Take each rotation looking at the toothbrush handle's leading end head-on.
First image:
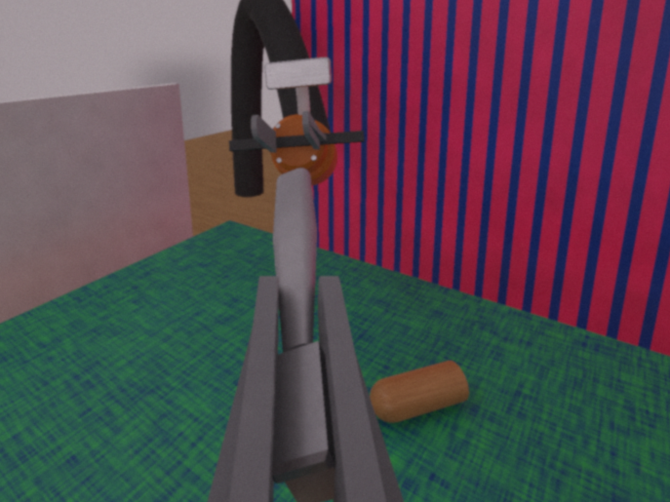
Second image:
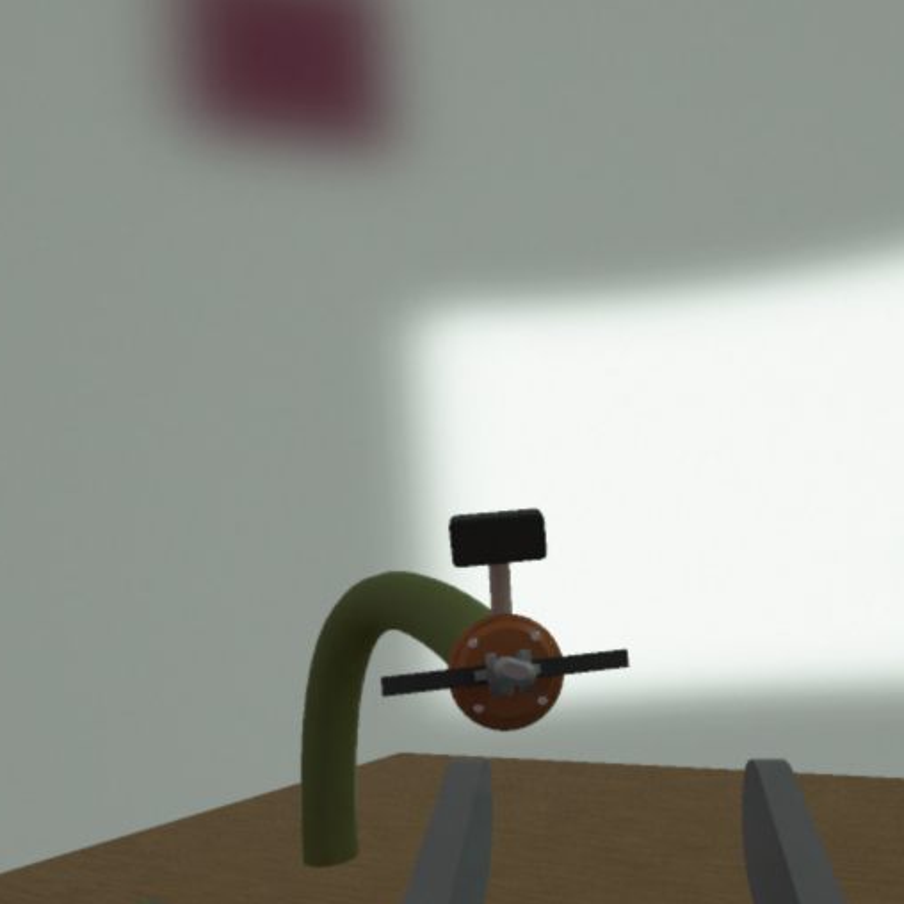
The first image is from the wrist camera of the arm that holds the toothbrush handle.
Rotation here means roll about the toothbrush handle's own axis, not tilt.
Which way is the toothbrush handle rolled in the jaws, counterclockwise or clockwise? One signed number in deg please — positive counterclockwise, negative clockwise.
-23
